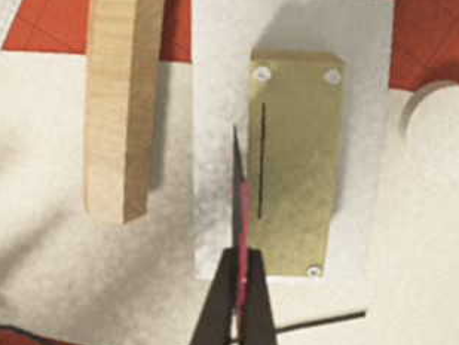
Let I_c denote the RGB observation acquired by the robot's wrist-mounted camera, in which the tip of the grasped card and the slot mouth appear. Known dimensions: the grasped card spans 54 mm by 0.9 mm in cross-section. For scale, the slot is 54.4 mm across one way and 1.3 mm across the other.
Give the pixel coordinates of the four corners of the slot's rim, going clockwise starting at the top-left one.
(262, 105), (265, 105), (260, 217), (257, 217)

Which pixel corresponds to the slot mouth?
(261, 164)

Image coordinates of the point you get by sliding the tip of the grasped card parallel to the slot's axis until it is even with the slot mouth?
(233, 180)

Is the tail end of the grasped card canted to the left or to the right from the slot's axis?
Right

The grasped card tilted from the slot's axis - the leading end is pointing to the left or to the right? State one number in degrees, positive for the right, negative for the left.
-5

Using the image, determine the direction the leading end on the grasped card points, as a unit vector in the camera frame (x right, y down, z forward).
[0.01, -0.29, 0.96]

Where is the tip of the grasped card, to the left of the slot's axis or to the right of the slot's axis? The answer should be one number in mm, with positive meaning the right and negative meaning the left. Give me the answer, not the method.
-11.6

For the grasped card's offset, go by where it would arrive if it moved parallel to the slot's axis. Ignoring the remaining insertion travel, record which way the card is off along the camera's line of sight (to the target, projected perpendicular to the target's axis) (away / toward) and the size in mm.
Away, 9.0 mm

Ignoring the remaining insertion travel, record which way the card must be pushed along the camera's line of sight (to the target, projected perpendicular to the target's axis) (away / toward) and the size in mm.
Toward, 9.0 mm

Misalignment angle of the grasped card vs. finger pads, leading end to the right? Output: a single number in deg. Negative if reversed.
-6

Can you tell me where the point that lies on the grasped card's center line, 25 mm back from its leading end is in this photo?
(235, 204)

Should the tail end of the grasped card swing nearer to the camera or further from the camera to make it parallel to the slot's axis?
Further

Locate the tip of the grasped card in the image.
(233, 183)
